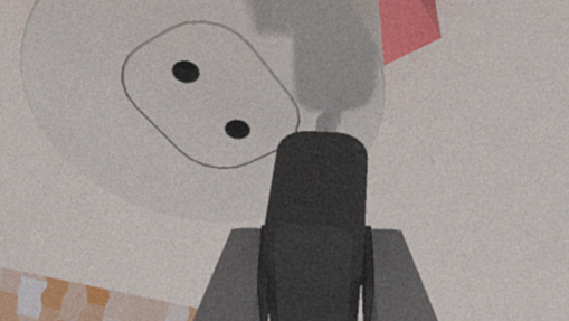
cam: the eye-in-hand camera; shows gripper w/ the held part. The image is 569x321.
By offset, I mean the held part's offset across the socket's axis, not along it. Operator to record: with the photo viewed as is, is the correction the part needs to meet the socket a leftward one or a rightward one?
Leftward

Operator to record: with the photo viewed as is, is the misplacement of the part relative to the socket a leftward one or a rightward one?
Rightward

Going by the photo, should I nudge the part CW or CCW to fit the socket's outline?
Nudge it 32° CCW.

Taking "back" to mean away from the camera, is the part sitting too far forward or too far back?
too far back

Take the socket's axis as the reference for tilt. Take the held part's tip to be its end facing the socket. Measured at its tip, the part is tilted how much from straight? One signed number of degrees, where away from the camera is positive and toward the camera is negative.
+2°

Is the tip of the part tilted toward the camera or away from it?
away

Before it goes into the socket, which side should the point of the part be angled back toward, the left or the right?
It should be angled back toward the left.
